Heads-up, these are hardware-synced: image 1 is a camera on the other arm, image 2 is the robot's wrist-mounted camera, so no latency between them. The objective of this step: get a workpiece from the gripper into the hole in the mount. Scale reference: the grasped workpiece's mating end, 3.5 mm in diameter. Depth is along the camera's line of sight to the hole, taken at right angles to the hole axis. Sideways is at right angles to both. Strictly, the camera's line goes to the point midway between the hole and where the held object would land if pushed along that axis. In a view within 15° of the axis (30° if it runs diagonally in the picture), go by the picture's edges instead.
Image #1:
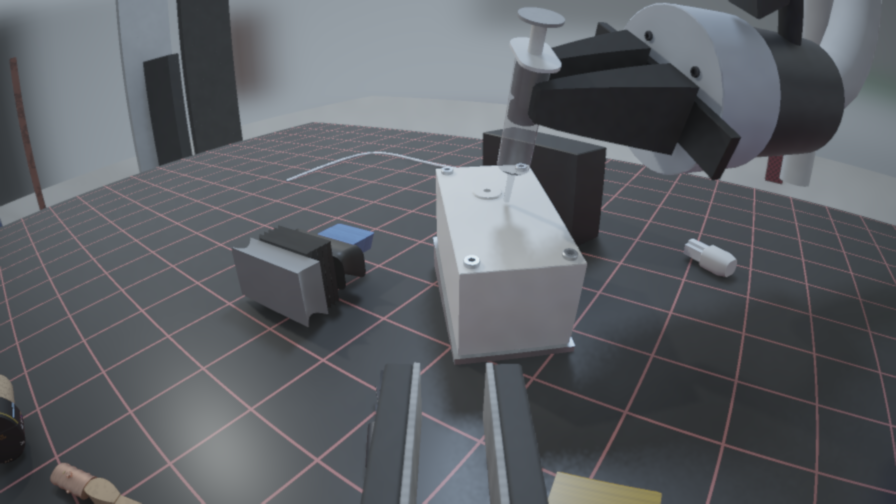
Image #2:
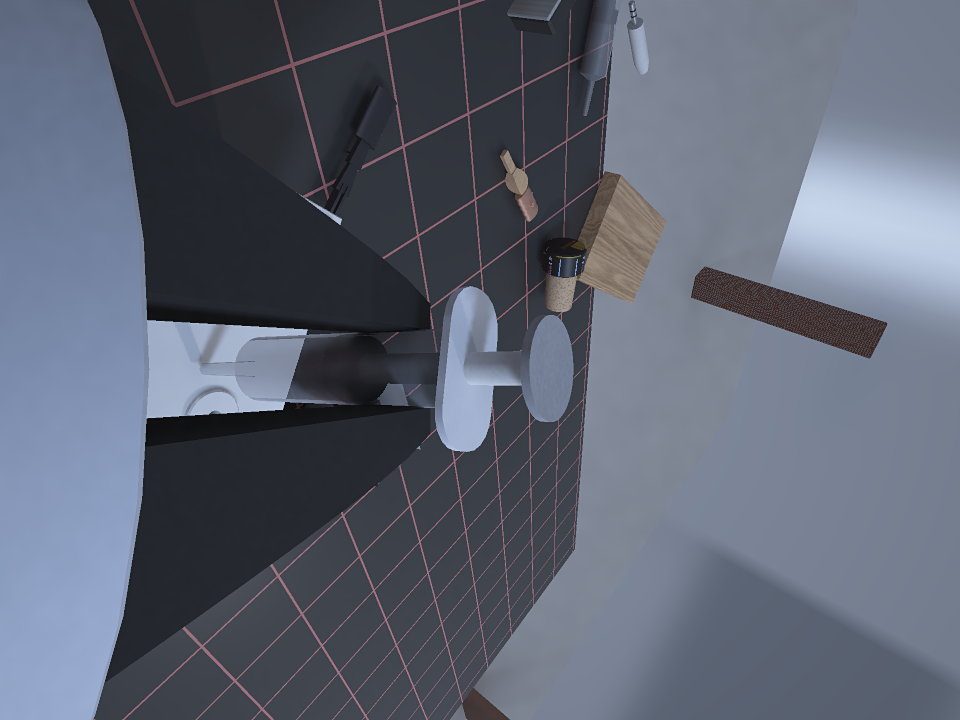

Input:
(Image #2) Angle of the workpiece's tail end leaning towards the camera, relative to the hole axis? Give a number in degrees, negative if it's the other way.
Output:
5
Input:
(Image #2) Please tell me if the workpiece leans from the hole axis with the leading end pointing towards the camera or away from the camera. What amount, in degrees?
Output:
Away, 5 deg
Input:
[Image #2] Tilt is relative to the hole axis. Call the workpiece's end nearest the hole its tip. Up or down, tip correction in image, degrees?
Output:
Up 12°
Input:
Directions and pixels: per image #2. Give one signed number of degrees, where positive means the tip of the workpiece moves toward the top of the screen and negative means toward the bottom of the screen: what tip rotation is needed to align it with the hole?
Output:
12
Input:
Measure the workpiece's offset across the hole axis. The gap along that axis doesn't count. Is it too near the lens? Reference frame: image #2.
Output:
Yes
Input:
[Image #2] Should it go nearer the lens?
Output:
No
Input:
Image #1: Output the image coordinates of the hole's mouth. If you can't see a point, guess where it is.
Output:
[487, 190]
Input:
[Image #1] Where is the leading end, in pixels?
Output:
[506, 200]
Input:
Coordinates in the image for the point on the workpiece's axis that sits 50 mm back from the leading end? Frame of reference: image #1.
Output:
[524, 107]
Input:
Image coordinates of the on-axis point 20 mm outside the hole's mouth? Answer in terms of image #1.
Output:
[488, 152]
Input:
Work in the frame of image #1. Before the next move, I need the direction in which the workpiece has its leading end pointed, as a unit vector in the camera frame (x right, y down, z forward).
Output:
[-0.07, 0.66, 0.75]
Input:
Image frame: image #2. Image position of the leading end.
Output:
[205, 369]
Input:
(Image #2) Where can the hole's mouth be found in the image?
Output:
[214, 418]
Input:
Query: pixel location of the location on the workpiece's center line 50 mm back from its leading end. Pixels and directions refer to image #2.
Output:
[363, 368]
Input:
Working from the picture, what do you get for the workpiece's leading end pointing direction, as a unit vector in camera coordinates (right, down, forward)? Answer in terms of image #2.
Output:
[-0.86, 0.01, 0.52]
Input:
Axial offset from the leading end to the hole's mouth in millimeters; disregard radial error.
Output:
0.5 mm
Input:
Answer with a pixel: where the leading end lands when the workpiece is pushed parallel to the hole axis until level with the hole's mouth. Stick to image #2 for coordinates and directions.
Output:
[203, 368]
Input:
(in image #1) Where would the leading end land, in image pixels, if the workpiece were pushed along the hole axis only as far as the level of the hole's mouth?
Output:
[506, 201]
